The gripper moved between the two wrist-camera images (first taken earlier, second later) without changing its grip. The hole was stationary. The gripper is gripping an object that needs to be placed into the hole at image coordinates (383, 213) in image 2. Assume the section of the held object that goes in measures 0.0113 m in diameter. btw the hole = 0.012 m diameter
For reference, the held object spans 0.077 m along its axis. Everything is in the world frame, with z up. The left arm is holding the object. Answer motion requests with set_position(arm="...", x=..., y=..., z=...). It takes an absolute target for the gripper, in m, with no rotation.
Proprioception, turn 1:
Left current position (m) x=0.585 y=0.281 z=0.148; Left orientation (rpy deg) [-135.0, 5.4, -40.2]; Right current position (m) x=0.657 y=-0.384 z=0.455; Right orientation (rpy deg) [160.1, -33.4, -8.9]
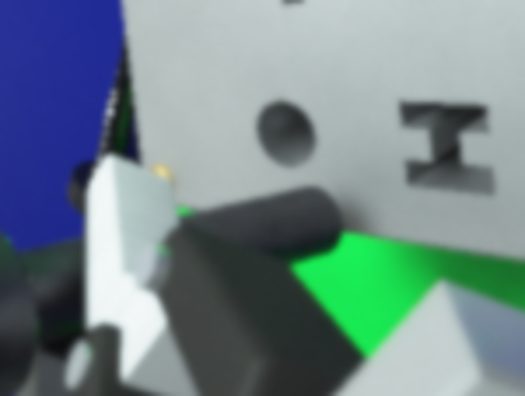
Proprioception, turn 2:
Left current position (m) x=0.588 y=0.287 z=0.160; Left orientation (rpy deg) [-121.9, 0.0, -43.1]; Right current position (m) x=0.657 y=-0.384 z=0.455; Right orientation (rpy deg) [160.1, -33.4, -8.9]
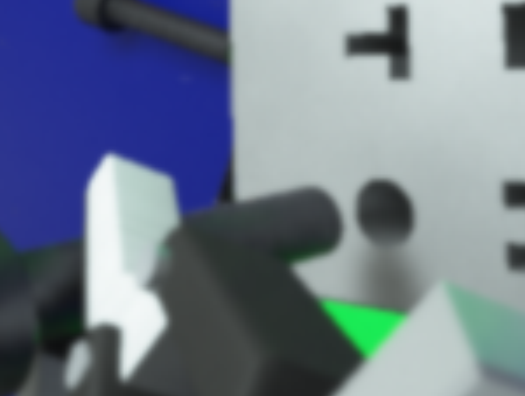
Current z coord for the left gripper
0.160
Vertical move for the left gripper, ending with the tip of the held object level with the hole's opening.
set_position(arm="left", x=0.588, y=0.287, z=0.144)
